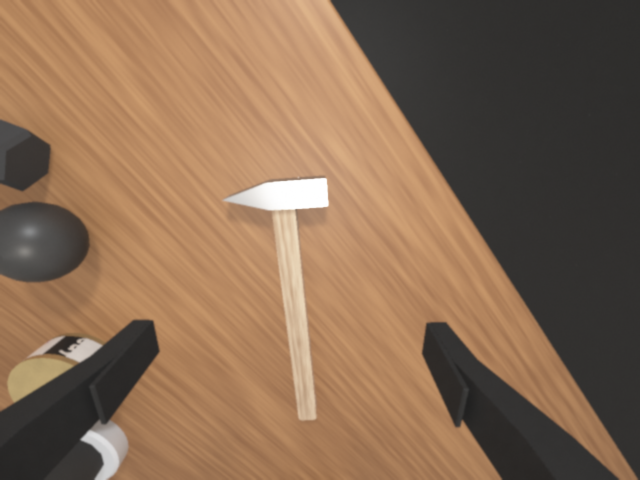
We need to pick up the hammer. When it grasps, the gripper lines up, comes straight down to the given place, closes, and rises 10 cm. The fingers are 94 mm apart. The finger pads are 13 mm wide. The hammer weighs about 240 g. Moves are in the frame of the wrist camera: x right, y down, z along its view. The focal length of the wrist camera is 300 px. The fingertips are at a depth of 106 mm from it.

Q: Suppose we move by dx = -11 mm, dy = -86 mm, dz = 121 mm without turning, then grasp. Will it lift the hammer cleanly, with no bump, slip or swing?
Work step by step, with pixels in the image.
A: Open fingertips: (229, 171) and (354, 172)
Their height above the table: 14 mm
Way in: clear.
The fingers overlap it by 7 mm from their tips.
They meet a corner or a slope.
That's too steep for friction to hold.
Answer: No

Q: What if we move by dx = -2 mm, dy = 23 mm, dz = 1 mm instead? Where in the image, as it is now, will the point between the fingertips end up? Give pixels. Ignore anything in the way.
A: (284, 399)

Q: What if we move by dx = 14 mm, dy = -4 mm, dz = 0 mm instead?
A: (331, 326)

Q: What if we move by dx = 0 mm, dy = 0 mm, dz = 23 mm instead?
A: (295, 319)

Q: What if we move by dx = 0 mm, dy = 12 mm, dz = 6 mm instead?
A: (291, 364)
